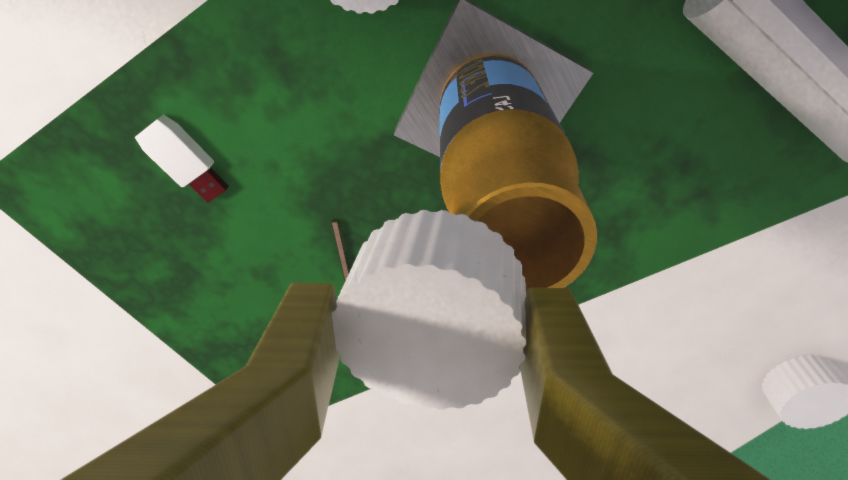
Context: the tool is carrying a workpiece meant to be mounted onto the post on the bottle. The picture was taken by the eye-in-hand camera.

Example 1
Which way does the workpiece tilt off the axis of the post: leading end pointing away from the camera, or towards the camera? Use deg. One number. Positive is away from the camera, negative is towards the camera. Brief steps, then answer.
Leading end at [438, 283]
10 mm back along its center line: [432, 311]
If it were straight, that would be at [438, 312]
The difference has a component of 1.0 px towards the camera
At about 3.46 px/mm, that's 1.0 / 3.46 = 0.3 mm
Its tail end leans asin(0.3 / 10) = 2° that way, so its leading end points away from the camera
Answer: 2

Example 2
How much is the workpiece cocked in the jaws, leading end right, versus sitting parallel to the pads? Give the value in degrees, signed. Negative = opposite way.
8

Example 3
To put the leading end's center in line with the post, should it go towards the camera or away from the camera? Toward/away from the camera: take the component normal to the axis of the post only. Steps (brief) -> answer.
Leading end at [438, 283], post at [525, 247]
Gap along the axis ≈ 6.0 mm
Pushed straight on, it lands at [438, 268]
Its miss has a component of 10.8 px away from the camera
Scale that way ≈ 3.35 px/mm
Offset = 10.8 / 3.35 = 3.2 mm
Answer: towards

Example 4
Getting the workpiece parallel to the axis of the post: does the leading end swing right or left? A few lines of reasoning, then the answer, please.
Leading end at [438, 283]
10 mm back along its center line: [432, 311]
If it were straight, that would be at [438, 312]
The difference has a component of 5.9 px left
At about 4.54 px/mm, that's 5.9 / 4.54 = 1.3 mm
Its tail end leans asin(1.3 / 10) = 7° that way, so its leading end points right
Answer: left
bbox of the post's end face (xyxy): [457, 187, 594, 299]
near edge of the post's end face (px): [521, 187]
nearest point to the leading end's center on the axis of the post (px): [528, 262]
